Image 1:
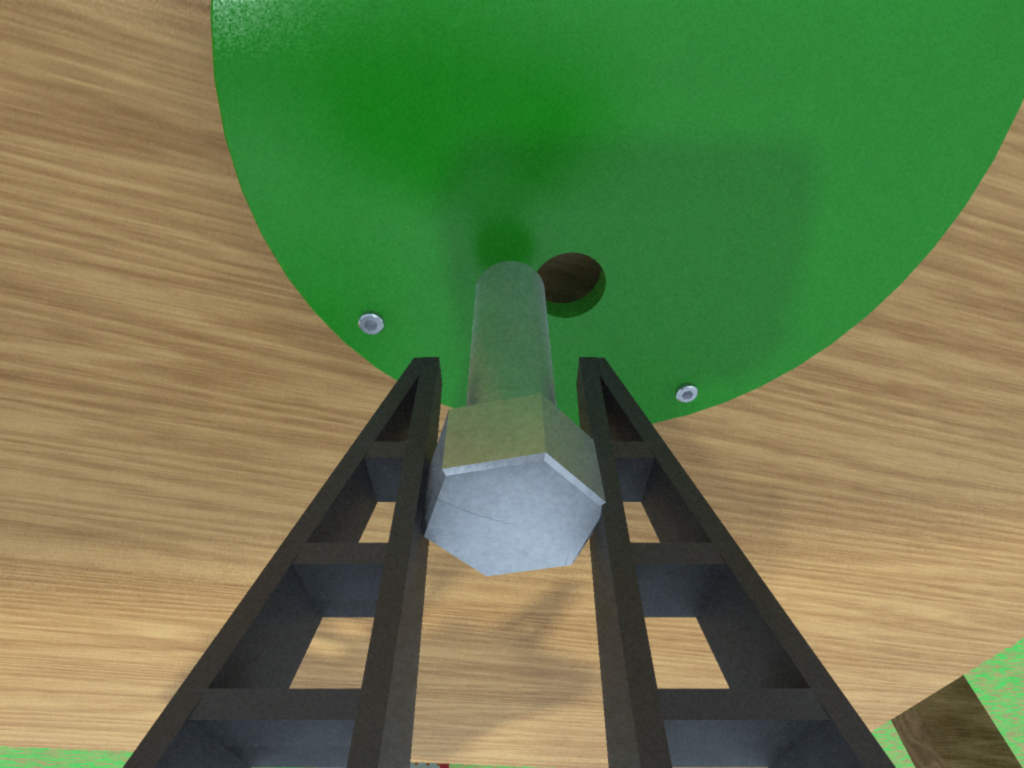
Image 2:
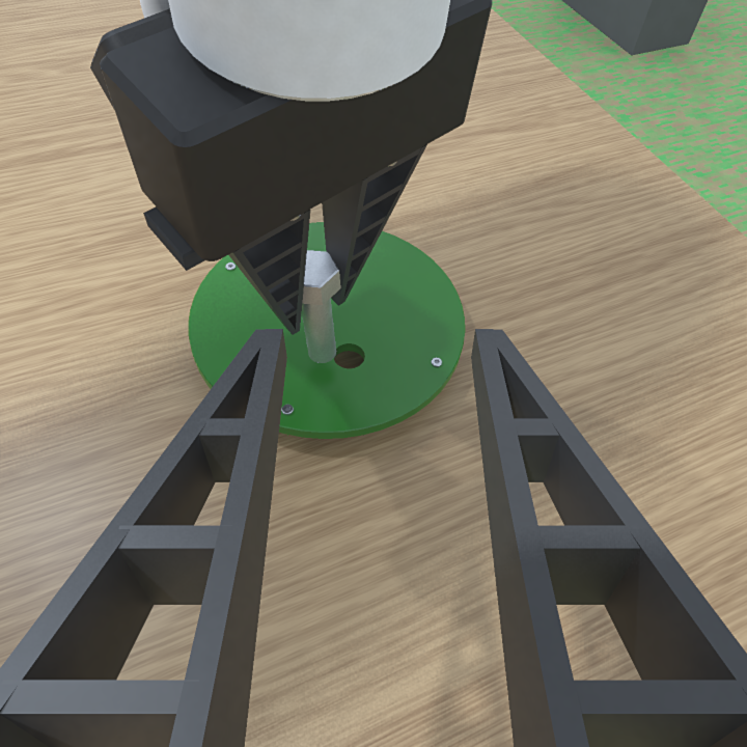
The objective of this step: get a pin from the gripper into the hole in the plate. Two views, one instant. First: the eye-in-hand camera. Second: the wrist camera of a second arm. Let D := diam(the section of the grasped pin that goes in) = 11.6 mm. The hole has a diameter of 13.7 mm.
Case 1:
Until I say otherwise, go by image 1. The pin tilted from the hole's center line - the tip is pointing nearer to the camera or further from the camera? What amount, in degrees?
3° further
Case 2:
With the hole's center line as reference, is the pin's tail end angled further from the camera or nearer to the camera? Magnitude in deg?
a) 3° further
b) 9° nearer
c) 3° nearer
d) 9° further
c
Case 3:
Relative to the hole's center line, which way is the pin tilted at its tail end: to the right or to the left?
left
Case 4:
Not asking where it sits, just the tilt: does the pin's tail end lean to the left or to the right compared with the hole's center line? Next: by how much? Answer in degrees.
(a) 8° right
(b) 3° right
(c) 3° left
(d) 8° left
c
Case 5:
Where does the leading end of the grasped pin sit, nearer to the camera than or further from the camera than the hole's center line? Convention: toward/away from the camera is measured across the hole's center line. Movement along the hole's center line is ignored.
nearer
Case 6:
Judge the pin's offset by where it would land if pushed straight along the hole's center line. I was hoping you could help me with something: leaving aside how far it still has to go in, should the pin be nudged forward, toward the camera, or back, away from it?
back
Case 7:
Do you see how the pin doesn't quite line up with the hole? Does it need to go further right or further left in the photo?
It needs to go further right.
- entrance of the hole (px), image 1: (568, 286)
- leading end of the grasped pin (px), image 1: (510, 292)
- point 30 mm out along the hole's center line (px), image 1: (597, 392)
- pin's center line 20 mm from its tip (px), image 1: (510, 361)
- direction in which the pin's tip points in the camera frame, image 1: [0.00, -0.62, 0.79]
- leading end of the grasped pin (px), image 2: (322, 351)
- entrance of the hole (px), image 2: (349, 355)
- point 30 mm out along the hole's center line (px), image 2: (350, 309)
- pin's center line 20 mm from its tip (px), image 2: (318, 320)
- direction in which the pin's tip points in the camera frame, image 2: [0.01, 0.59, 0.81]
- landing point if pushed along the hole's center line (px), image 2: (322, 363)
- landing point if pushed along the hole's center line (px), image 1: (507, 269)
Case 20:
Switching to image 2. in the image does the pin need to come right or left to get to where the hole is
right
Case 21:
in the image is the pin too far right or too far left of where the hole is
too far left
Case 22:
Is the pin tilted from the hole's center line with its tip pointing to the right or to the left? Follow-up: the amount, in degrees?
4° right
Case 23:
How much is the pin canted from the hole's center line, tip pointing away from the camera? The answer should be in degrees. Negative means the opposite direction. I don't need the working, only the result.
0
